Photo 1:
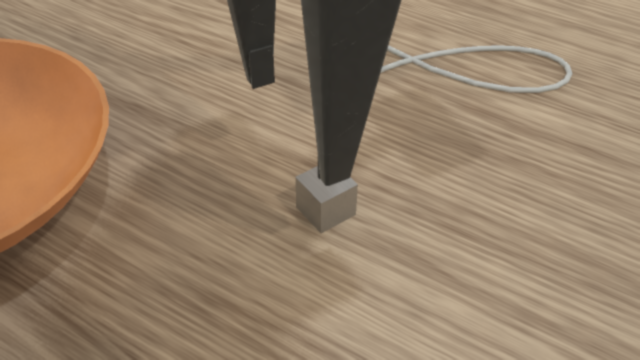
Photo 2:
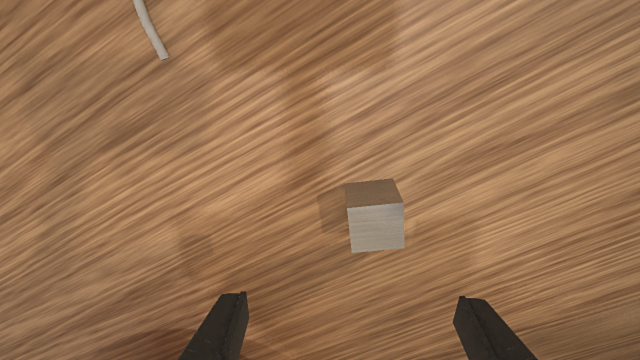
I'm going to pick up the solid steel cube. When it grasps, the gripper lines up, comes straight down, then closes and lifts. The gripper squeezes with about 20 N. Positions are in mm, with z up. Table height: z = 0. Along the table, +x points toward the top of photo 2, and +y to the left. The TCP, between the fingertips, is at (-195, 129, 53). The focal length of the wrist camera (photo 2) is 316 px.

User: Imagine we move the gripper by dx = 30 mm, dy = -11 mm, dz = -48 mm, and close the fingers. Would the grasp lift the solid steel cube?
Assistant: No

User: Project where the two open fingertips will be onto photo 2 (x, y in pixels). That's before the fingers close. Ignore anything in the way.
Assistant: (291, 169) and (453, 172)
